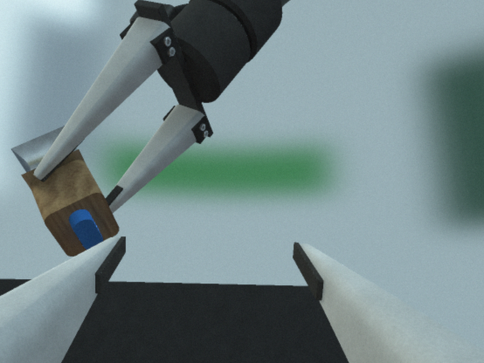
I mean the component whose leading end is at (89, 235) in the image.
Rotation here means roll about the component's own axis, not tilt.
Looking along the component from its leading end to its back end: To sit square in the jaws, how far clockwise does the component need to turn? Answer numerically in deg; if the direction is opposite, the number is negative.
-10.2
